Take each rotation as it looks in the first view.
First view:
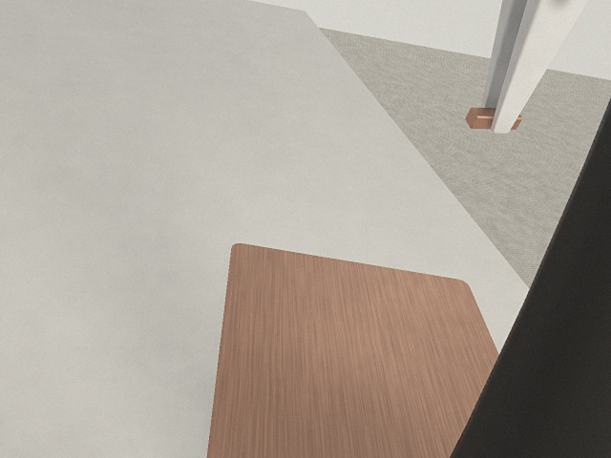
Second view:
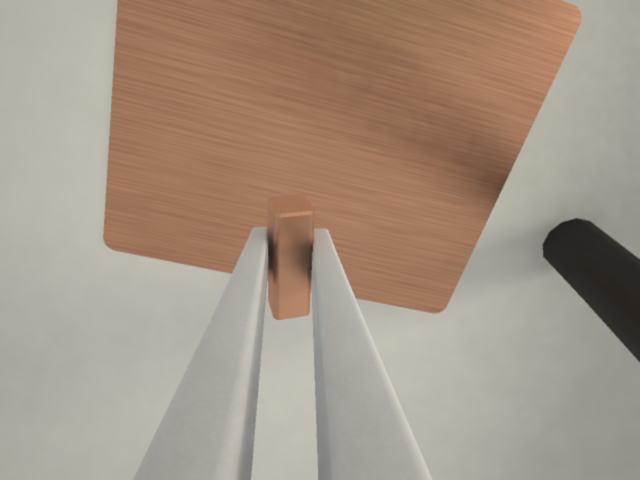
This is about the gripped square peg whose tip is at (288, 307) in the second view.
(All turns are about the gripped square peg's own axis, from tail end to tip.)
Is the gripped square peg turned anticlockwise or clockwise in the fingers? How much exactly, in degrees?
clockwise, 14 degrees

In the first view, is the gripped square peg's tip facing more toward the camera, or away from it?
toward
